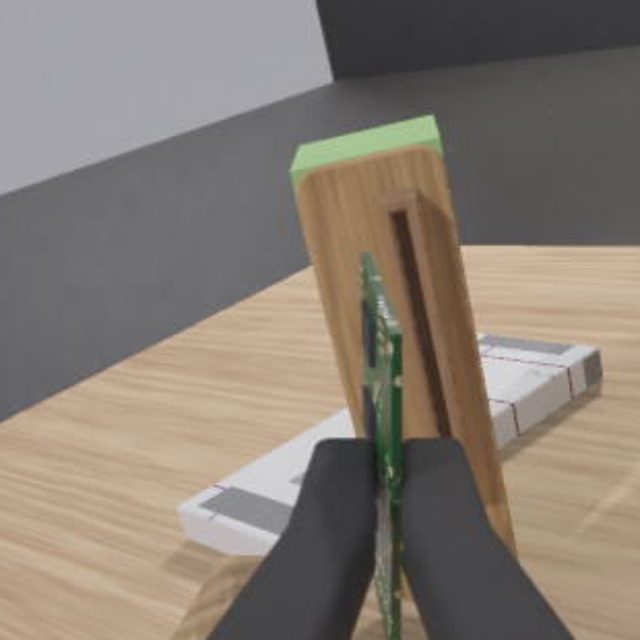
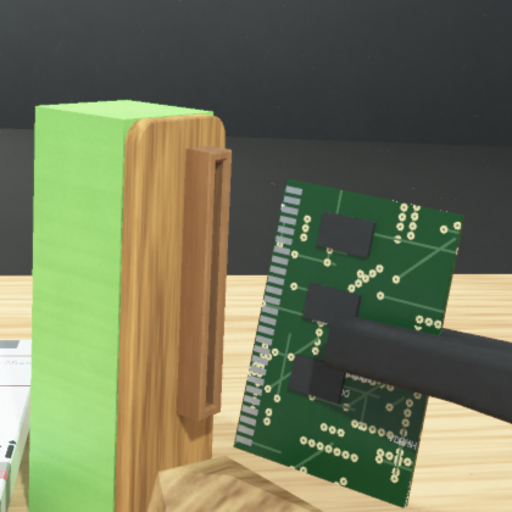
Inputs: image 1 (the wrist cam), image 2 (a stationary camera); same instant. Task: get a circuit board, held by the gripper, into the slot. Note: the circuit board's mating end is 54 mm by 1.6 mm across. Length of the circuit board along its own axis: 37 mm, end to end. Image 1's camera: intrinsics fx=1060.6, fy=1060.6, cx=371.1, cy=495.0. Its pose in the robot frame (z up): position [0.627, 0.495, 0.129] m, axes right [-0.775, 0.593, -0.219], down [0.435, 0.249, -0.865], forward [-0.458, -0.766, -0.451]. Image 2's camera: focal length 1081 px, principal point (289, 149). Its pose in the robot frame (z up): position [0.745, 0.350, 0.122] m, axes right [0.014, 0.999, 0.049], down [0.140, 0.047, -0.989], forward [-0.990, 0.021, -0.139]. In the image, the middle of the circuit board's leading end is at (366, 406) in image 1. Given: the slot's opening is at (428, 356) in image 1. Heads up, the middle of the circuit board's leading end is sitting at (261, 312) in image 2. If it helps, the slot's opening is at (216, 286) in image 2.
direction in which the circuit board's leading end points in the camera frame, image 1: [-0.12, -0.48, 0.87]
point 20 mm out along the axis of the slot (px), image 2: (289, 305)
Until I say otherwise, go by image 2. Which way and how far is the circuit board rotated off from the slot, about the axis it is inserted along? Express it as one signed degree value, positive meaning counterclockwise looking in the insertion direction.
-11.9°
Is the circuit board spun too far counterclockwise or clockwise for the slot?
Clockwise
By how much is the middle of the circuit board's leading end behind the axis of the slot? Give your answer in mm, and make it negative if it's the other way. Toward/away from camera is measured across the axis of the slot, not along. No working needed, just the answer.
-11
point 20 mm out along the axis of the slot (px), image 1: (433, 396)
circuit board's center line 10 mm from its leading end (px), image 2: (305, 324)
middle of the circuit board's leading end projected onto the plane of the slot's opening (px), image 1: (367, 362)
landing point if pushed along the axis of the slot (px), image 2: (180, 290)
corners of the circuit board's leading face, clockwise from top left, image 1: (359, 256), (369, 256), (372, 536), (364, 537)
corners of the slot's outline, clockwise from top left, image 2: (217, 162), (225, 161), (215, 405), (207, 408)
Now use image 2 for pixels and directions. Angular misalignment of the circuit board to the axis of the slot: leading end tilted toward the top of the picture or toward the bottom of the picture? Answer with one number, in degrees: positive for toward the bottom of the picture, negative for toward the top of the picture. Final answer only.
-0.6
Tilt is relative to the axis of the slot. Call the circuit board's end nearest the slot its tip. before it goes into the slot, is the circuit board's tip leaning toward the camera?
yes
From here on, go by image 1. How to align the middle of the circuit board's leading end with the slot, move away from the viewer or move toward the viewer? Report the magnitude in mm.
1 mm toward
